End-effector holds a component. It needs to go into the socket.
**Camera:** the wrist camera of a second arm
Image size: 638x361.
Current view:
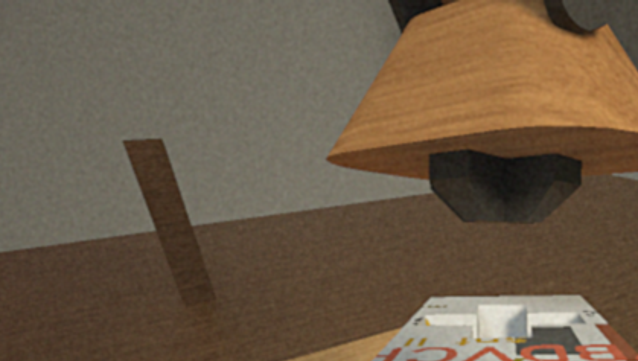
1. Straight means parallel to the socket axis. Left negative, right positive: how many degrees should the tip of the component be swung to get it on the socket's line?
2°
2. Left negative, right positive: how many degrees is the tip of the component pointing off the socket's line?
-2°
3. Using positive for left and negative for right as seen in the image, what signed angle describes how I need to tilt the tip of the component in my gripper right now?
-2°
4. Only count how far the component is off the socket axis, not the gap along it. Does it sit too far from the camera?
Yes.
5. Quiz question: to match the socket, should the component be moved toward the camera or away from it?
Toward it
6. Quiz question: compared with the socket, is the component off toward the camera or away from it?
Away from it
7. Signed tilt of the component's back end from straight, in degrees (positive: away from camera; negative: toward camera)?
+2°
